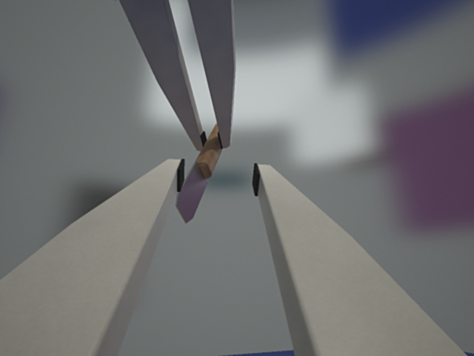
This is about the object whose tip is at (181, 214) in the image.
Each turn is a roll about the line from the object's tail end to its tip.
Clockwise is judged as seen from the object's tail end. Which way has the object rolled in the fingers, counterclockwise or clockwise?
clockwise
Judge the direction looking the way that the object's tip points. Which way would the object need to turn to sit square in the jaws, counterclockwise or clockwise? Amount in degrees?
9° counterclockwise
